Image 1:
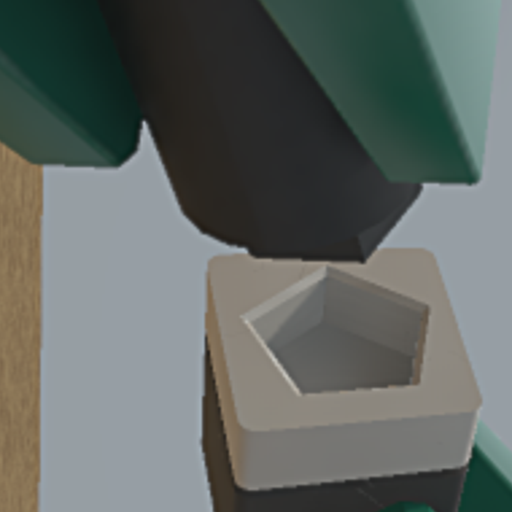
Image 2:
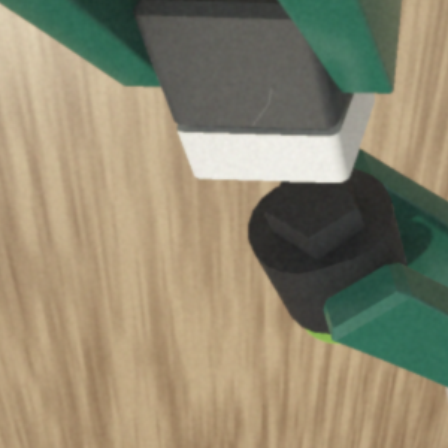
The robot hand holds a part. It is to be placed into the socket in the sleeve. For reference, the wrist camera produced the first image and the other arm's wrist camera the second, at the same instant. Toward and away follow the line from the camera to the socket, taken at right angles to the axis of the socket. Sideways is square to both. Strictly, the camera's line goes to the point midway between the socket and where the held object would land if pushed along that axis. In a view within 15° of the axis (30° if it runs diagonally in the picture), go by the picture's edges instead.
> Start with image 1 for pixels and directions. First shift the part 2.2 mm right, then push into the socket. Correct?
No. Tilt the part's tail end 16.3 deg right, pivoting on its tip. Roll it 24.2 deg counterclockwise, as seen from its tail end. Then make that move, and push it straight in.

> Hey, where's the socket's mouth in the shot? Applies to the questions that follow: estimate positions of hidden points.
(344, 332)

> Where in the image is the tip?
(328, 210)

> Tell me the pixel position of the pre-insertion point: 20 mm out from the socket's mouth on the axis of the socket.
(367, 142)

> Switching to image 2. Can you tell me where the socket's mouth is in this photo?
(289, 134)

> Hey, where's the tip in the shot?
(312, 197)

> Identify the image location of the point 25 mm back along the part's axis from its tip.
(343, 273)

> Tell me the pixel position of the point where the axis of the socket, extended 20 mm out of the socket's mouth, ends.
(317, 240)

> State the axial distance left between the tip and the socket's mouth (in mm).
13.4 mm

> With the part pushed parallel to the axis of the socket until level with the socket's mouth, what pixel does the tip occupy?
(293, 124)

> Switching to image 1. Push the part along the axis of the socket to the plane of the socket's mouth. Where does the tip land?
(315, 333)
